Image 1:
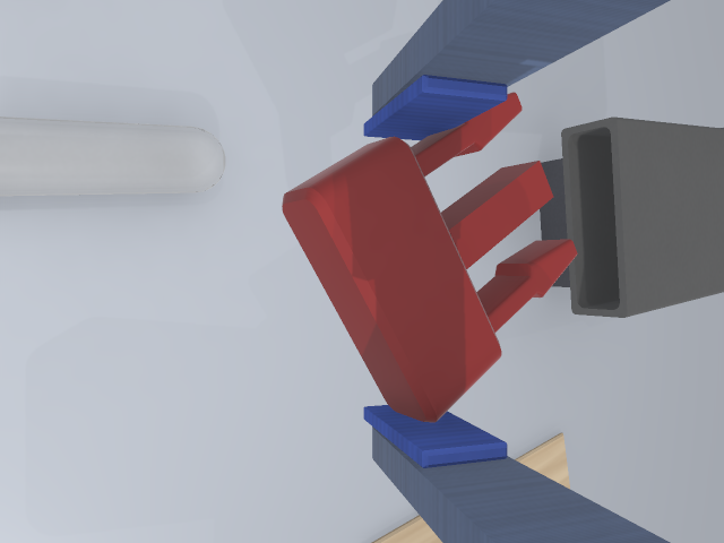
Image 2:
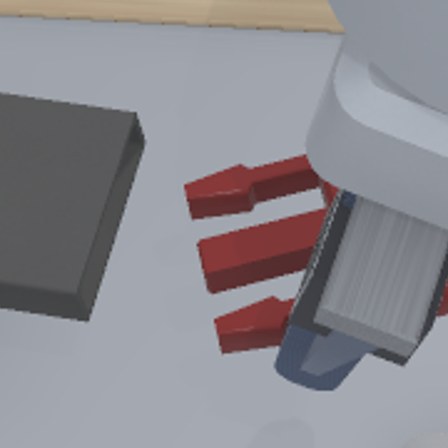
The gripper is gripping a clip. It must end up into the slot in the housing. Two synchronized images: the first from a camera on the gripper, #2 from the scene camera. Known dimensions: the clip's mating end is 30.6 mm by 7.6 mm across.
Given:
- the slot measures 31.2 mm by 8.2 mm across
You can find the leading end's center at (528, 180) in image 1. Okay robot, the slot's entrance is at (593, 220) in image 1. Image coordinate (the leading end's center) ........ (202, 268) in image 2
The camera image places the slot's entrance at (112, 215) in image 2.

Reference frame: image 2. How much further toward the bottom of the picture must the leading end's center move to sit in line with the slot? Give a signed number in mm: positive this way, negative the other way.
-6

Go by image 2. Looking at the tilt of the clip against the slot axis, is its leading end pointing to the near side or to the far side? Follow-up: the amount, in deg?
13 degrees to the near side

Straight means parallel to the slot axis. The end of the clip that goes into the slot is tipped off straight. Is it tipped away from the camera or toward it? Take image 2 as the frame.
toward

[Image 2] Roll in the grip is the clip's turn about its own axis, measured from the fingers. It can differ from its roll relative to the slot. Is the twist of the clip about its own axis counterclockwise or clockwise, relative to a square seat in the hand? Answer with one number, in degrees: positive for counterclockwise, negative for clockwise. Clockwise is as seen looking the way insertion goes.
-1

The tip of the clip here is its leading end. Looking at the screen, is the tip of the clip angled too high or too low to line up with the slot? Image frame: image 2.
Too low

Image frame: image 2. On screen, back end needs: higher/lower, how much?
Lower, 23°

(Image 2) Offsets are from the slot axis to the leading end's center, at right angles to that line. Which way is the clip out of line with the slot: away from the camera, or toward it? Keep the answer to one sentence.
It is out of line toward the camera.

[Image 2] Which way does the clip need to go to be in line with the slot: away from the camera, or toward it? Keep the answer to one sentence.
It needs to go away from the camera.
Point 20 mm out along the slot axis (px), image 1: (517, 226)
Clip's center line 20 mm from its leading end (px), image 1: (445, 245)
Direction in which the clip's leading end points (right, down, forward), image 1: [0.72, -0.53, 0.46]
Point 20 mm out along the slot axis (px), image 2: (230, 233)
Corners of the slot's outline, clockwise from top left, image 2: (134, 120), (142, 145), (89, 313), (79, 291)
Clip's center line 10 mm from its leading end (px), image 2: (263, 252)
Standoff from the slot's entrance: 17 mm
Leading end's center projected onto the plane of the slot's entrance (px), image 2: (99, 252)
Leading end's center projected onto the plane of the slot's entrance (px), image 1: (593, 180)
